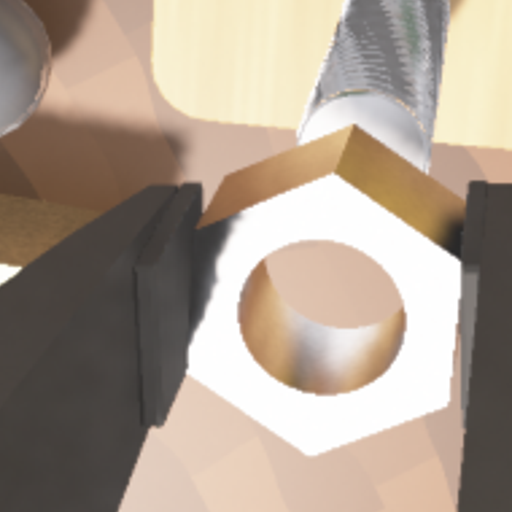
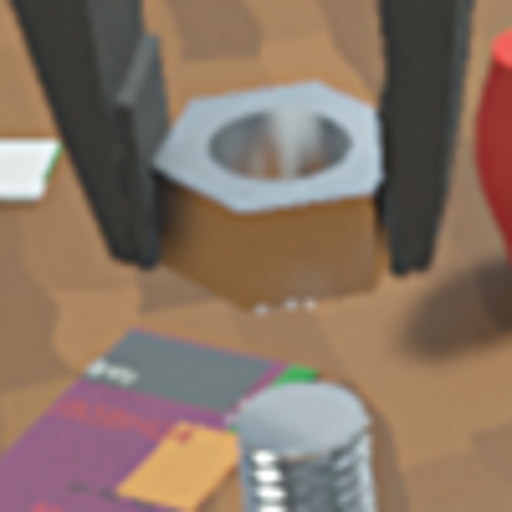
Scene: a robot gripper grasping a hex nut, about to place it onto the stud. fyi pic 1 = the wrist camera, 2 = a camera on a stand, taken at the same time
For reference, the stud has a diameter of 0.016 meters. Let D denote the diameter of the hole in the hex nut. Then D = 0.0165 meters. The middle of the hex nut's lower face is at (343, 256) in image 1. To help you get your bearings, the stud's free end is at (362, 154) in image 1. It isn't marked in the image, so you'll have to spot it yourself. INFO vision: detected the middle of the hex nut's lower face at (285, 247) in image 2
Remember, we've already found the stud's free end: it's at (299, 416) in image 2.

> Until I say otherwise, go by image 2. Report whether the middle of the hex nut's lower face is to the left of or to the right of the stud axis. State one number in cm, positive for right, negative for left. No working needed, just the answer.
0.04
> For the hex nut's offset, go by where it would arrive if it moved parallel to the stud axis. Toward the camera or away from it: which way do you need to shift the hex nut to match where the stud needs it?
Toward
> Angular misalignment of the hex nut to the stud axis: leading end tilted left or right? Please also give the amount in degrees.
2 deg left
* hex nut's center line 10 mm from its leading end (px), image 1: (327, 300)
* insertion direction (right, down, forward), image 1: [0.04, -0.23, 0.97]
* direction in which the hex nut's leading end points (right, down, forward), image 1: [0.08, -0.23, 0.97]
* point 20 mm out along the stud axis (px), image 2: (284, 273)
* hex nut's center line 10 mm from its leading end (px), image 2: (281, 172)
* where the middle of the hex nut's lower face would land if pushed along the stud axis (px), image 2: (301, 406)
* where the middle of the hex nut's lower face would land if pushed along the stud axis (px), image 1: (363, 172)
